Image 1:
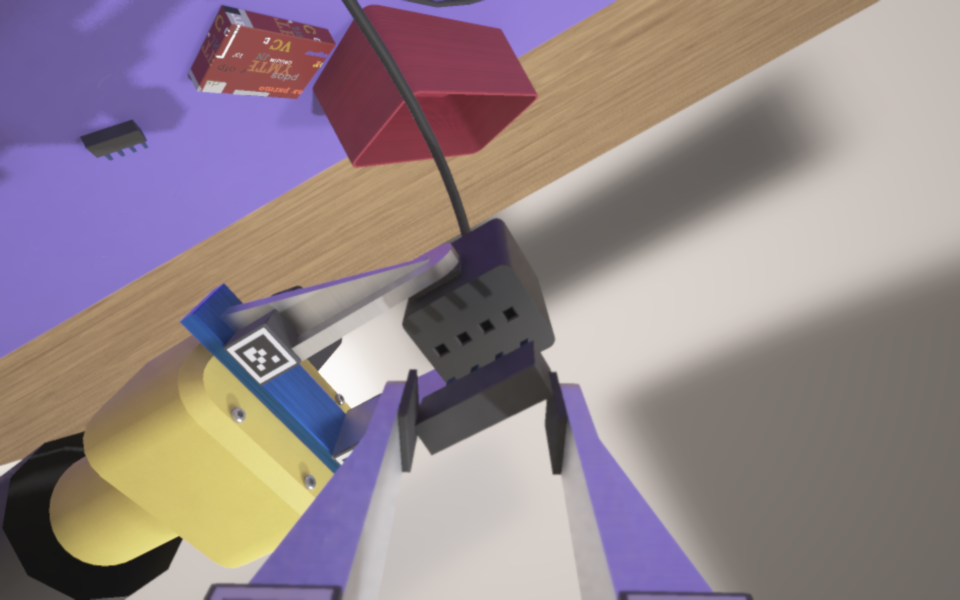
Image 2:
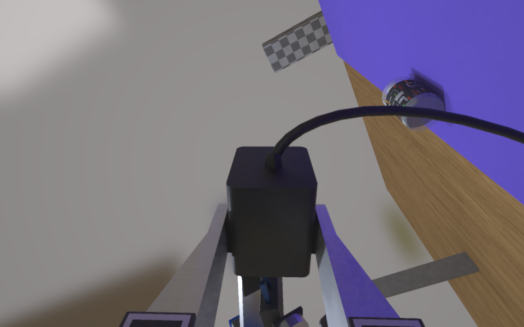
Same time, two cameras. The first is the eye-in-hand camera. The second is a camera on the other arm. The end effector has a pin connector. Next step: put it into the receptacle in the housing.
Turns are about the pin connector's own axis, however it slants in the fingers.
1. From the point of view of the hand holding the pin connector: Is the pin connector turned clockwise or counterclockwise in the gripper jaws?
Counterclockwise
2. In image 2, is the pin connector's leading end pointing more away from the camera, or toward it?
Toward
